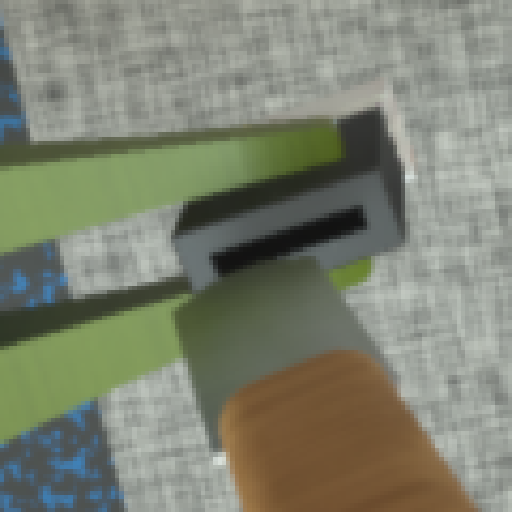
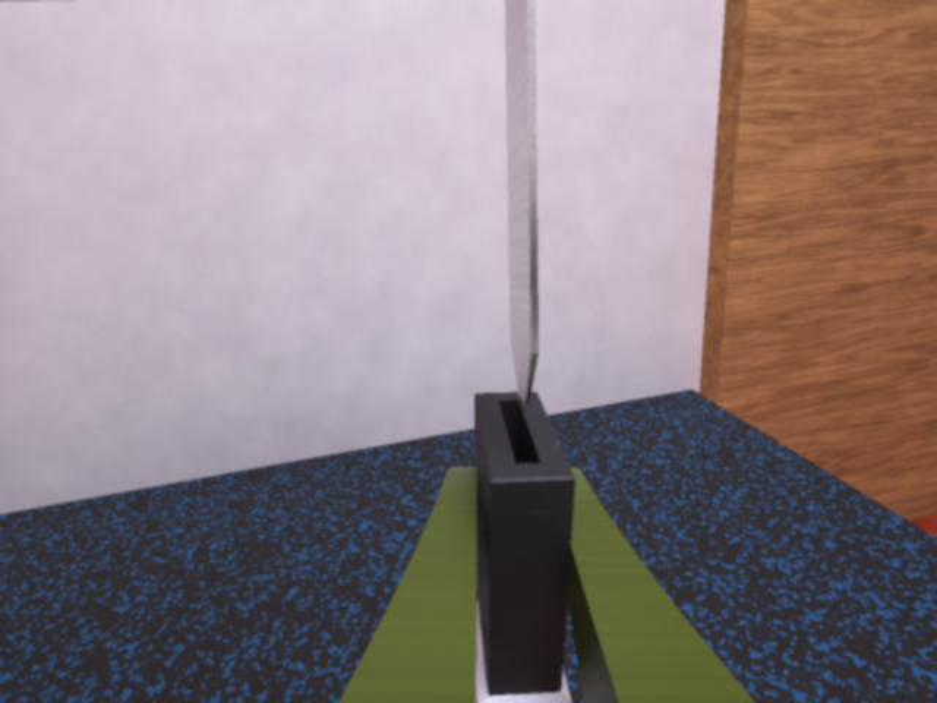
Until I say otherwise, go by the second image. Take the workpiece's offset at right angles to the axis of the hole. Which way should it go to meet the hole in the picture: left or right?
Left
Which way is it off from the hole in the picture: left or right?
Right
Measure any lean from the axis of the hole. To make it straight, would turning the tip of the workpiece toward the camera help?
No
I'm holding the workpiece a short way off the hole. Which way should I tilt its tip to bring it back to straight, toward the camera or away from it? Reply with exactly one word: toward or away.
away
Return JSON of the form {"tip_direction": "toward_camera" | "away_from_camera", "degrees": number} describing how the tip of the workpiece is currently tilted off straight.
{"tip_direction": "toward_camera", "degrees": 12}
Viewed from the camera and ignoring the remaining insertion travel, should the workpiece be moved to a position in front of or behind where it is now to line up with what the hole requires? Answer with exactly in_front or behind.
behind
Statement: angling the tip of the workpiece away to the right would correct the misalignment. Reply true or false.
false
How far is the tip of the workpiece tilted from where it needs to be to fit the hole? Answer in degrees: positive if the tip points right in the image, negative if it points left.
+2°
